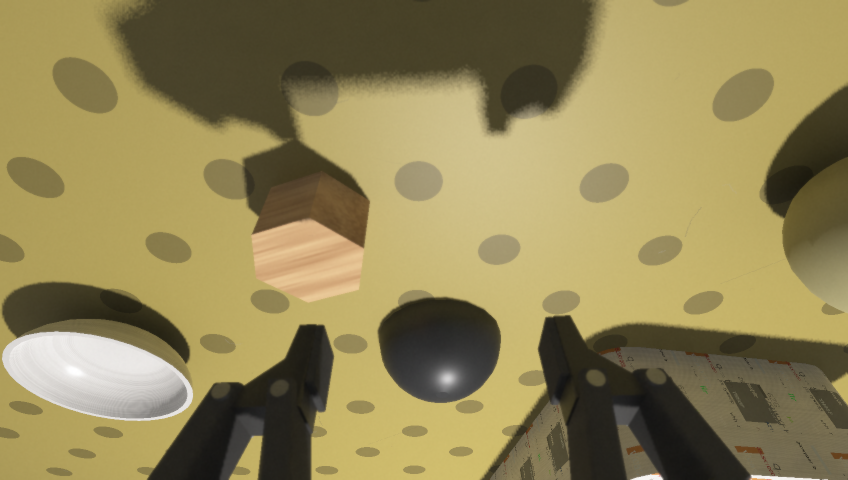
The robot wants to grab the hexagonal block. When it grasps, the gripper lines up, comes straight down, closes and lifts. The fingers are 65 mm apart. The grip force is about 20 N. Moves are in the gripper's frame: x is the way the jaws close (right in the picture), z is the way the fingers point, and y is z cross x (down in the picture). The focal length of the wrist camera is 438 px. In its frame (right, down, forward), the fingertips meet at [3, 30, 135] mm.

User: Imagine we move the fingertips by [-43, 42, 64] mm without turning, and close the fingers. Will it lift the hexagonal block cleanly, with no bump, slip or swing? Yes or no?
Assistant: No
